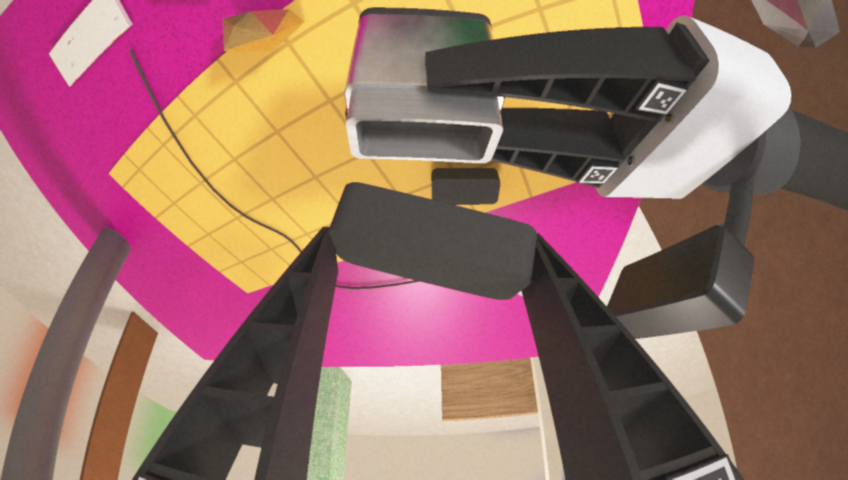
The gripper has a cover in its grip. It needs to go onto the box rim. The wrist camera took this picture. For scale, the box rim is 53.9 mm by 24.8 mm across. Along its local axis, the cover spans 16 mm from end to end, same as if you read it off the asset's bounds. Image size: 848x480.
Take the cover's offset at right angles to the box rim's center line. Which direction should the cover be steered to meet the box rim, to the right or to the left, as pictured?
It should be steered to the left.
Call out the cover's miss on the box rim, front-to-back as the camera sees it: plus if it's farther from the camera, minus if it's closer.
-2.2 mm
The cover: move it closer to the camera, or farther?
Farther
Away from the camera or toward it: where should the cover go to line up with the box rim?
Away from it
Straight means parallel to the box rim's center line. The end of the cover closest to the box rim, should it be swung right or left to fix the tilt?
It should be swung left.
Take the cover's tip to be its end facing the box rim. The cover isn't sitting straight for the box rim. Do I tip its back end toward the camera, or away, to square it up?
Away
